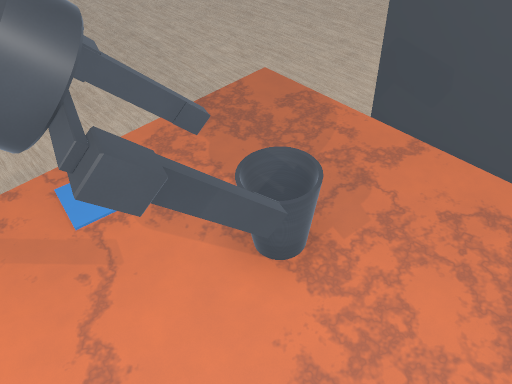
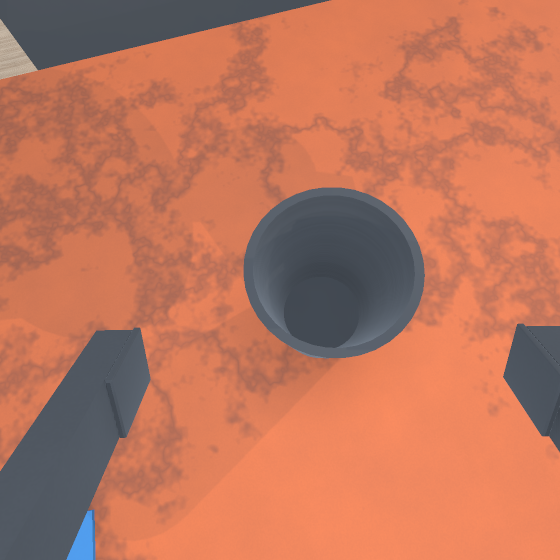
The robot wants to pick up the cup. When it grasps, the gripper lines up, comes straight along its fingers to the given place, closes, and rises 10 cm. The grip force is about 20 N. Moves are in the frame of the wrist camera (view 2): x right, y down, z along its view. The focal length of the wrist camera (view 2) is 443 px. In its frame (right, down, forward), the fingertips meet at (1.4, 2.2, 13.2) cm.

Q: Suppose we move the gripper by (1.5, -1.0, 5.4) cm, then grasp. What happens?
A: It's held firmly, and lifts cleanly.

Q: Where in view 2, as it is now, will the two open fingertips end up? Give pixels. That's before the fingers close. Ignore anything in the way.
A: (221, 309) and (479, 306)

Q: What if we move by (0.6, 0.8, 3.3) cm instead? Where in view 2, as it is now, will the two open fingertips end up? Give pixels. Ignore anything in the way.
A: (189, 359) and (479, 357)
